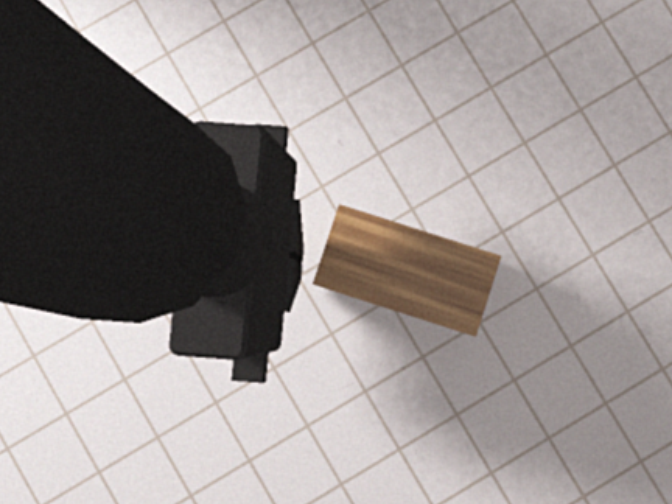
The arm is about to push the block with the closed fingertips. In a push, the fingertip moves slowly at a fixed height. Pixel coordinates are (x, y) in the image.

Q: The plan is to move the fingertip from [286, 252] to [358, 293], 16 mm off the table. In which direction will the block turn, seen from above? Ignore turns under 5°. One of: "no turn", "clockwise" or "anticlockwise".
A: anticlockwise
